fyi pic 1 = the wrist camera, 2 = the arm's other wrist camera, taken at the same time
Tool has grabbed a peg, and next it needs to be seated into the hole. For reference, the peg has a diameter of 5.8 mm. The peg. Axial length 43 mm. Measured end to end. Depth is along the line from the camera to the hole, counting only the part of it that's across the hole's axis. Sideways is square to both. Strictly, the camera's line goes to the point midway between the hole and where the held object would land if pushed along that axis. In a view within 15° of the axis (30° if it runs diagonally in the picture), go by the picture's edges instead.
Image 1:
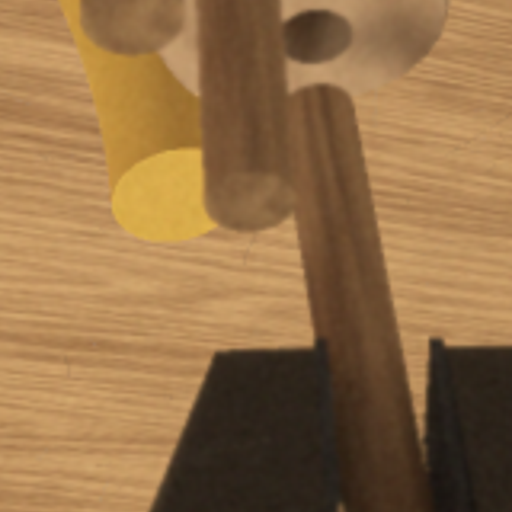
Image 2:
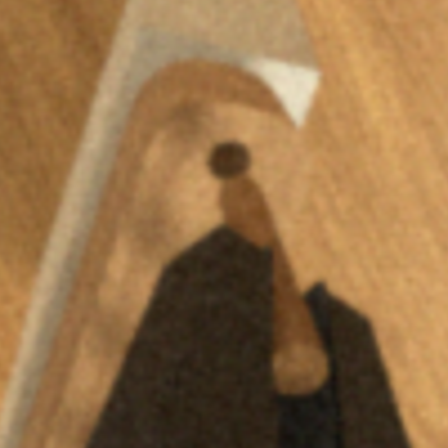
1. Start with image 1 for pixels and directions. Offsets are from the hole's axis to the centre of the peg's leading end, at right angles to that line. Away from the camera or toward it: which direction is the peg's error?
Toward the camera.
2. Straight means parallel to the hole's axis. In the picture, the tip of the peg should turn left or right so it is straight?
right
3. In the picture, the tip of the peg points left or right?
left
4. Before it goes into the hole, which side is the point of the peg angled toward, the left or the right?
It's angled toward the left.
